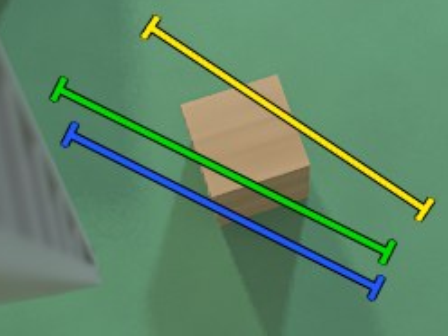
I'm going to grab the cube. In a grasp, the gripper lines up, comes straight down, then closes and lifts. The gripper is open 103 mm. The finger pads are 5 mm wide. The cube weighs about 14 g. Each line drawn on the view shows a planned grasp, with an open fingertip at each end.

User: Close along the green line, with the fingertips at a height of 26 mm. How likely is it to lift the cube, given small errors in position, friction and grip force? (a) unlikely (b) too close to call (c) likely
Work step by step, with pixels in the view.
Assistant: Open fingertips: [58, 89] and [387, 252]
Way in: clear.
The fingers overlap it by 3 mm from their tips.
They meet a corner or a slope.
That's too steep for friction to hold.
Answer: a
